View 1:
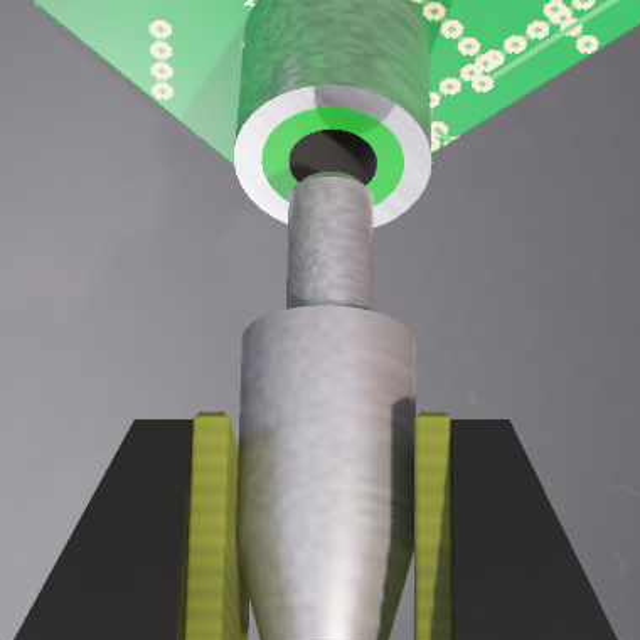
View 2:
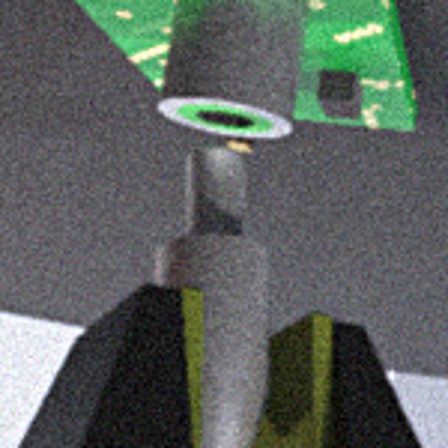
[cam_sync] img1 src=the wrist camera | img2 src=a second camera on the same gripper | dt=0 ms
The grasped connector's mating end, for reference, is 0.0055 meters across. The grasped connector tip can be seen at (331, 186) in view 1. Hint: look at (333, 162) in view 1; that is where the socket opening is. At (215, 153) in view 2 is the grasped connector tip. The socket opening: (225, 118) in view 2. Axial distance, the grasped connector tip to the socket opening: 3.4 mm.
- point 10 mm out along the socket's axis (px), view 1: (329, 272)
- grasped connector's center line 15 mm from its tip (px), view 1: (328, 401)
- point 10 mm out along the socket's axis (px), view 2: (209, 219)
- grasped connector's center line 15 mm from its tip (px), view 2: (212, 296)
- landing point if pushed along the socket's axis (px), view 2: (220, 120)
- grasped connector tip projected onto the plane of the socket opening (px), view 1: (332, 150)
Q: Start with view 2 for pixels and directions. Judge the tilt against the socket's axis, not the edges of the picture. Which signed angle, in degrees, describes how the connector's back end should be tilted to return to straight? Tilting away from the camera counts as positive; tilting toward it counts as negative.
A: +16°
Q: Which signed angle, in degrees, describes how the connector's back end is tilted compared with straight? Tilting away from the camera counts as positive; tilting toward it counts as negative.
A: -16°
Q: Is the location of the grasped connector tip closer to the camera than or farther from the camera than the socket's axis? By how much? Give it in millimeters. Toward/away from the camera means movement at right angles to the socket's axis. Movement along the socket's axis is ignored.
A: 1 mm farther
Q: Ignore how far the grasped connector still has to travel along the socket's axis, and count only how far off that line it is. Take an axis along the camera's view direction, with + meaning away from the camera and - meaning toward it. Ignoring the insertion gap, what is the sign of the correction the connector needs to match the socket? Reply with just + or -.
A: -
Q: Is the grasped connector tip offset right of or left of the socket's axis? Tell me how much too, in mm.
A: 0 mm
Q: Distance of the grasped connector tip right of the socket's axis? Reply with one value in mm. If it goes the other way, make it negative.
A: 0
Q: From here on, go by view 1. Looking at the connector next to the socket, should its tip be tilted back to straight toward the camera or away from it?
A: Its tip should be tilted back away from the camera.
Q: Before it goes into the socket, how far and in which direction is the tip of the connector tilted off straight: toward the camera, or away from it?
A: 18° toward the camera
